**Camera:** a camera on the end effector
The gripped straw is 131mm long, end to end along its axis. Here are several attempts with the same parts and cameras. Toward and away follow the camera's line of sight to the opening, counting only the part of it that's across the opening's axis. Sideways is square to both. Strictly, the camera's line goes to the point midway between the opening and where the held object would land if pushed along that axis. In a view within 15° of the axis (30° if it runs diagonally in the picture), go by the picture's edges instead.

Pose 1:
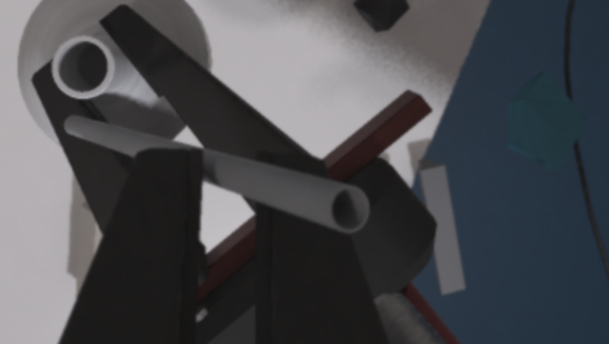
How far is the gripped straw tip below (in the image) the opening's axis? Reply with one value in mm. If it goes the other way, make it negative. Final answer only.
13

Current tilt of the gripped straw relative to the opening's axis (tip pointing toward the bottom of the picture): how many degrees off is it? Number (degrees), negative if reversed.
1
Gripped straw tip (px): (73, 124)

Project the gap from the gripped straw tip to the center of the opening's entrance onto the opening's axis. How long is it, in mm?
Unclear from nearly end-on: roughly 7 to 31 mm. A look from the side would help.

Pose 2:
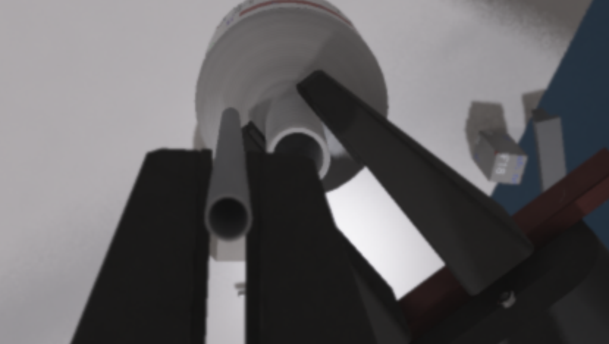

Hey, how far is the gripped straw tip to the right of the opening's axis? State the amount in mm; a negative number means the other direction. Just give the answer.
-16

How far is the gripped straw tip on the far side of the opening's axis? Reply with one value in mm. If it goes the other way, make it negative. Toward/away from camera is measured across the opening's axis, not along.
-13

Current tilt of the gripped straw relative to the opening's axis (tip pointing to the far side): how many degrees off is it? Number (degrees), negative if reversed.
10
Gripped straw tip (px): (230, 116)
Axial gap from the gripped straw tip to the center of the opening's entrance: 10 mm

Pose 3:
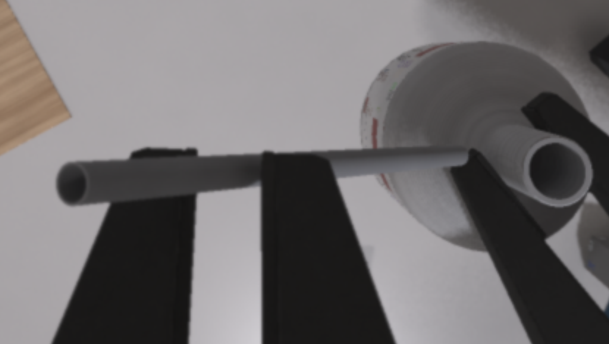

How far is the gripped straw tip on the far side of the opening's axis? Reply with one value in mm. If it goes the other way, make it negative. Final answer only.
-25

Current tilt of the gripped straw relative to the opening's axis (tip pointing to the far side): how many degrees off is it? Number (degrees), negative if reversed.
30
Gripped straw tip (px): (458, 155)
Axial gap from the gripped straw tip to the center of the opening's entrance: 11 mm

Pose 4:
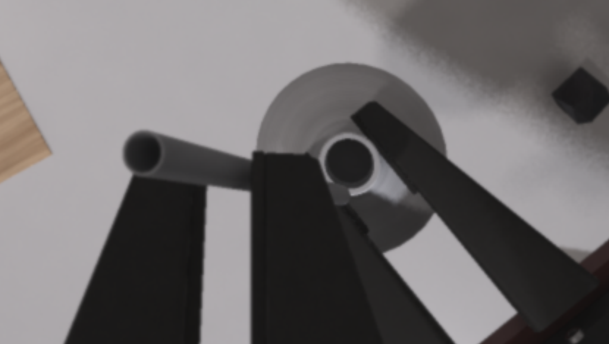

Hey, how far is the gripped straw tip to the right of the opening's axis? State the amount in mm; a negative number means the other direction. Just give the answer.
-2

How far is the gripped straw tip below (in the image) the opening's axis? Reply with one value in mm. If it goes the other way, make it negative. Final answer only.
6

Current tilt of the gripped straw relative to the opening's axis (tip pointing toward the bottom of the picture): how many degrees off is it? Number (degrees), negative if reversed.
5
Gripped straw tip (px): (340, 195)

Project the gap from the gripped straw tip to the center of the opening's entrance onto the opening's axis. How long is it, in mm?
Unclear from nearly end-on: roughly 20 to 46 mm. A look from the side would help.

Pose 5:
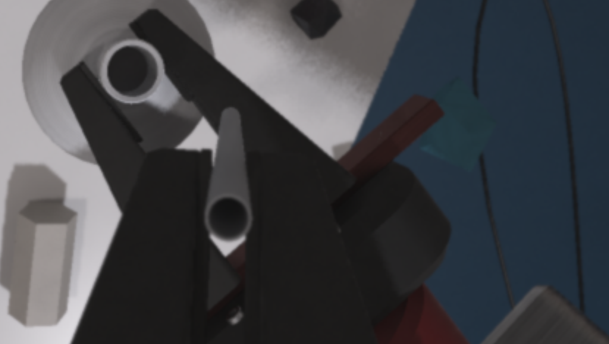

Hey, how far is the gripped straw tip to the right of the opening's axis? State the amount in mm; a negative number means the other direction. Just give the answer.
23

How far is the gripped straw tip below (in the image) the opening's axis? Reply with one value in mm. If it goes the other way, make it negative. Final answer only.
11

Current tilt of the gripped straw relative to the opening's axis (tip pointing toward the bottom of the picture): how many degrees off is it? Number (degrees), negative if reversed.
0
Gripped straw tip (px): (230, 116)

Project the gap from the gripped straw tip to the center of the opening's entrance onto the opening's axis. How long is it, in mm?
Unclear from nearly end-on: roughly 3 to 27 mm. A look from the side would help.

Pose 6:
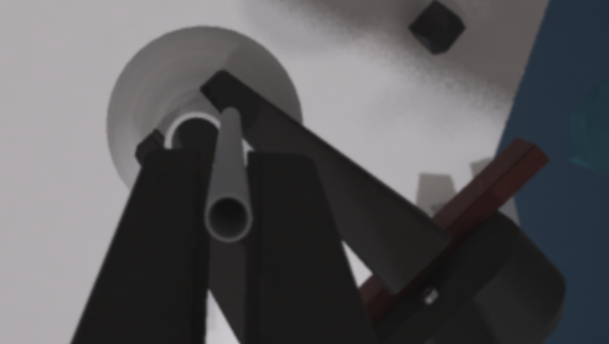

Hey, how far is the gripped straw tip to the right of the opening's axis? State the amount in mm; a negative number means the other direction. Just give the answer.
8

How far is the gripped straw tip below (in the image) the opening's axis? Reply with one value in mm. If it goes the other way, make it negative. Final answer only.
-7

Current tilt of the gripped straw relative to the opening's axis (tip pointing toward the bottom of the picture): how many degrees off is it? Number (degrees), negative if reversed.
0
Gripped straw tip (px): (230, 116)

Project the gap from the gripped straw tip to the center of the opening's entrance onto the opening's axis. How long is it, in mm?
Unclear from nearly end-on: roughly 0 to 21 mm. A look from the side would help.

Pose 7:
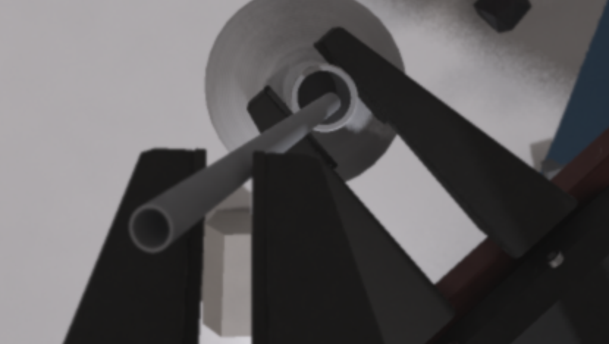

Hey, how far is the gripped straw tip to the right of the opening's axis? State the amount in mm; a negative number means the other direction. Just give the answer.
2

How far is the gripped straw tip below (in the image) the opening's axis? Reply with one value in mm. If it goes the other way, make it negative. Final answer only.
1

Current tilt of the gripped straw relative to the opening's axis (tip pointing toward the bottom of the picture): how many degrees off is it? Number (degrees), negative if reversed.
-2
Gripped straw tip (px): (331, 102)

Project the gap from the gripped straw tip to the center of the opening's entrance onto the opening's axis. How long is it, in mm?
Unclear from nearly end-on: roughly 0 to 18 mm. A look from the side would help.

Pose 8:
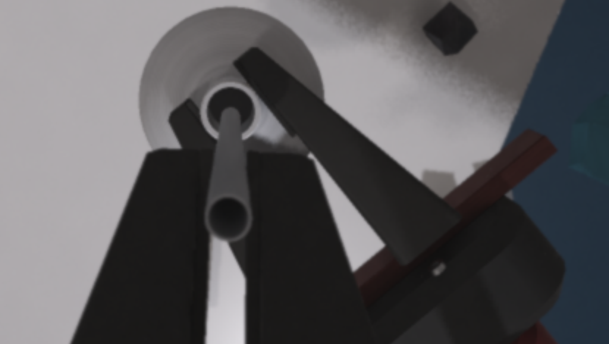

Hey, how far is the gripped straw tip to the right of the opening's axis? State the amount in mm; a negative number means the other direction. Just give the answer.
0

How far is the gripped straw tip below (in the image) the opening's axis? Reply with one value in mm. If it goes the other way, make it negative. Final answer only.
0

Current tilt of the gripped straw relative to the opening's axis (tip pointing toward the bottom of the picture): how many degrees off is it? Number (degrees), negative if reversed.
0
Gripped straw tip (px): (230, 116)

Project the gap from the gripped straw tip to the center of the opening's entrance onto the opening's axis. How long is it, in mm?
Unclear from nearly end-on: roughly 13 to 38 mm. A look from the side would help.
